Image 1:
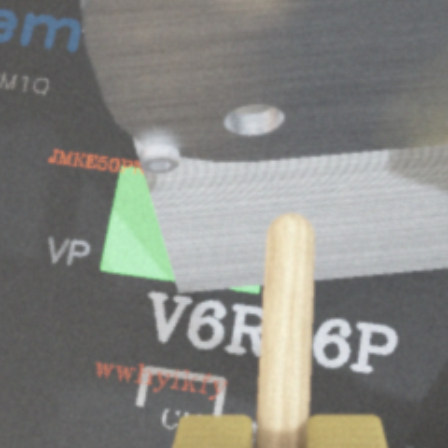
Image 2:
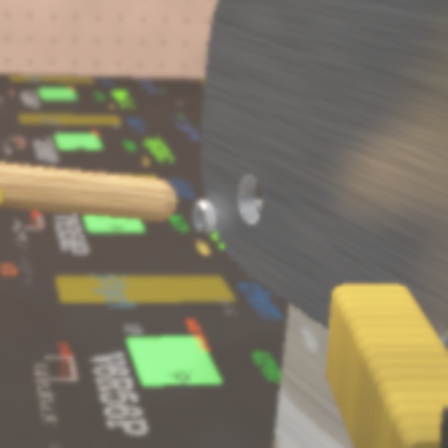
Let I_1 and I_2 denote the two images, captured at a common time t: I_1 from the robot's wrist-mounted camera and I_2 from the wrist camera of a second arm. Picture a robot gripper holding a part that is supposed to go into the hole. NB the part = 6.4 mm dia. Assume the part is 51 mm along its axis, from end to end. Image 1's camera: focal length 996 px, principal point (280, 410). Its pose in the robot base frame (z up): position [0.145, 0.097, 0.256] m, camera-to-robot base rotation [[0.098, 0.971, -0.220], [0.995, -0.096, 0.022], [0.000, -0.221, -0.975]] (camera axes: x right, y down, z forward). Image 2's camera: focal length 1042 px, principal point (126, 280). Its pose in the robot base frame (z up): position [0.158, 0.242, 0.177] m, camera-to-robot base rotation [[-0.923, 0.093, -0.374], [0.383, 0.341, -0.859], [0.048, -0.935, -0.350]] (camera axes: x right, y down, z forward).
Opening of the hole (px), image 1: (254, 120)
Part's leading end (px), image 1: (291, 216)
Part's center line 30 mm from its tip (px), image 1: (282, 431)
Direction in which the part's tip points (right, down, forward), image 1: [0.04, -0.94, 0.34]
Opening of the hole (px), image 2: (249, 199)
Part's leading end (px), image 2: (174, 203)
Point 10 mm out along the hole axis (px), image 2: (194, 203)
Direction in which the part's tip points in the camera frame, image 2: [0.95, 0.07, 0.29]
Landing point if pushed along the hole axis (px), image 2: (261, 196)
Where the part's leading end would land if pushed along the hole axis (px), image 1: (280, 112)
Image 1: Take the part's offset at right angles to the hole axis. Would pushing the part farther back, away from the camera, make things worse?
No
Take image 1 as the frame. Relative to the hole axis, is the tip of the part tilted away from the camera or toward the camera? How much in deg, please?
Away, 8°
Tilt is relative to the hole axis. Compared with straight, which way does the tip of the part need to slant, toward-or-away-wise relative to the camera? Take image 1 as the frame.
Toward the camera
